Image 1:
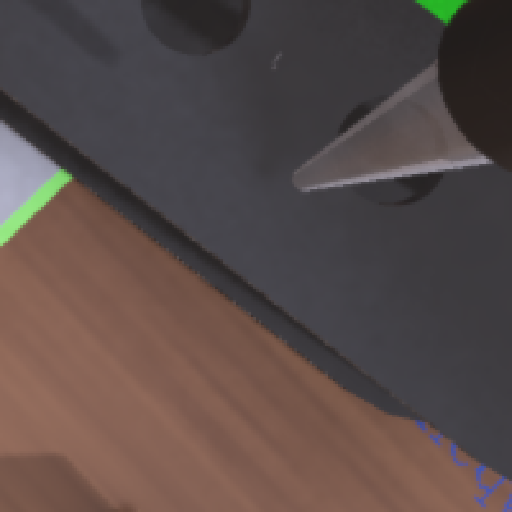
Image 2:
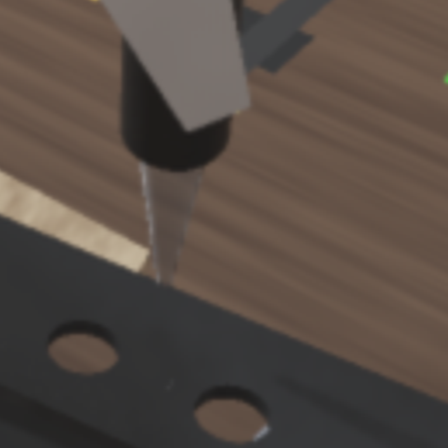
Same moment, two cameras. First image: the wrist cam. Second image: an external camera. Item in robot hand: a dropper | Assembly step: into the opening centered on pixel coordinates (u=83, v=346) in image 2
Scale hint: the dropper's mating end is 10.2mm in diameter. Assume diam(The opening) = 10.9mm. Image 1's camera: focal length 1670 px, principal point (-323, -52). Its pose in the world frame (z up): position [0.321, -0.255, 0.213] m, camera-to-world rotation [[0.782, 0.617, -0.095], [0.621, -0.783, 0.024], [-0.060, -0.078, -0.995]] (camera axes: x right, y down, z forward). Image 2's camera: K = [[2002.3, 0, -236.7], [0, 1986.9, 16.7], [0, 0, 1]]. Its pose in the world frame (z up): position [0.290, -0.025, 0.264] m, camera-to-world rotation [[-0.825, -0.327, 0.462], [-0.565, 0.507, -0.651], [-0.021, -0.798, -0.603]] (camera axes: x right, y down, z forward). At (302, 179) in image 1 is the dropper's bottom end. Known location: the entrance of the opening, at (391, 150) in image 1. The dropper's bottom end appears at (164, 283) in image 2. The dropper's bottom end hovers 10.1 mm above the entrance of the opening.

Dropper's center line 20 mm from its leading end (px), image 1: (403, 137)
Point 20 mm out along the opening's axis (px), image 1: (475, 160)
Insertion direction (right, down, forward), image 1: [0.06, 0.08, 1.00]
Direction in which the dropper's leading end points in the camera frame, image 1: [-0.06, 0.31, 0.95]
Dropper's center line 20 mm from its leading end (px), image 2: (169, 209)
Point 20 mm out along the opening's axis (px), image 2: (94, 250)
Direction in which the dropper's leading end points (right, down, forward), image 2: [0.12, 0.62, 0.77]
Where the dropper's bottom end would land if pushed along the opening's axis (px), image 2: (157, 330)
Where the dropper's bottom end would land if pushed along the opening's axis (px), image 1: (271, 173)
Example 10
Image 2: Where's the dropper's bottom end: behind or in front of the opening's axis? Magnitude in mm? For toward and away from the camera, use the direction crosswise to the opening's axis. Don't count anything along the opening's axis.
6 mm behind
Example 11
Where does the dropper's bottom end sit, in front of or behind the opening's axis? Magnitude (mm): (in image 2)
6 mm behind
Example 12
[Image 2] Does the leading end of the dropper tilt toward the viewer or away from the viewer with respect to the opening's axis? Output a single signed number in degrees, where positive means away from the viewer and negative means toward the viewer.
15
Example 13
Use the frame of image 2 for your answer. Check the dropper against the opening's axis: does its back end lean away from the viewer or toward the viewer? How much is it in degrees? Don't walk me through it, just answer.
15° toward
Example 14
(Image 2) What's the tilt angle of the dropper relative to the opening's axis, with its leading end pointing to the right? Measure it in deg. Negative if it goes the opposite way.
2
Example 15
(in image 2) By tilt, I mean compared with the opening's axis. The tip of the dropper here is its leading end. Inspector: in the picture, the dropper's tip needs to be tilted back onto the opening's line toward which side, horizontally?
Left
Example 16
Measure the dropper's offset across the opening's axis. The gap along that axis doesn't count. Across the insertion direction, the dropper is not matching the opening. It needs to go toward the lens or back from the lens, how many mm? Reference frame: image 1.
Back from the lens, 11 mm.
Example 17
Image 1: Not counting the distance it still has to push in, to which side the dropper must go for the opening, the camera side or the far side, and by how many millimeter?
To the far side, 11 mm.
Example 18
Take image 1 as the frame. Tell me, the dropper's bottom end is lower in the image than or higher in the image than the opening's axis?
Lower
